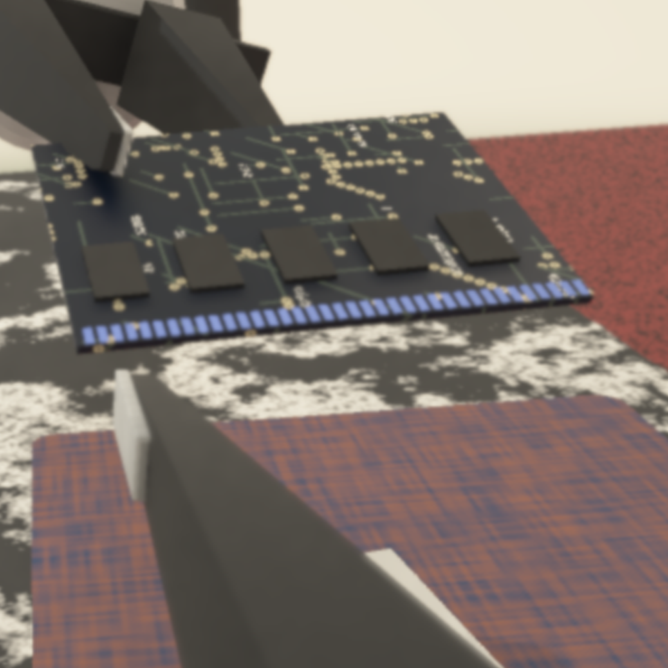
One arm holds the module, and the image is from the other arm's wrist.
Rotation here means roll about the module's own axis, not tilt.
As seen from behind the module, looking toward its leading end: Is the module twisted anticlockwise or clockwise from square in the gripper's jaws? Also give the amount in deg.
18° clockwise
